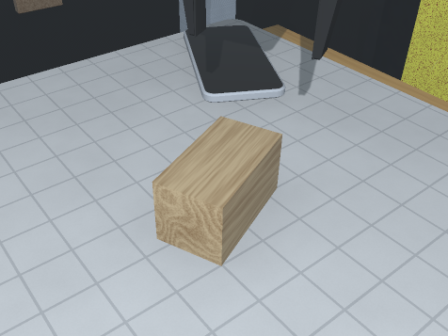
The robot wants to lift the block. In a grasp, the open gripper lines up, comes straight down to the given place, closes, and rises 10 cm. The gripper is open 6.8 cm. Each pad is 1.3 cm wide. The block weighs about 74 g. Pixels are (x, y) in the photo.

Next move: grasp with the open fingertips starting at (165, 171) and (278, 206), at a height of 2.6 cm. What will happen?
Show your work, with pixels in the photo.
Way in: clear.
The fingers overlap it by 1.5 cm from their tips.
Width at the pads: 4.0 cm
Once gripped, the pads press on it head-on.
Weight: about 74 g
Center of mass: (221, 185), 0.9 cm horizontally from the middle of where it's gripped
The pads can hold that.
Answer: It's held firmly, and lifts cleanly.
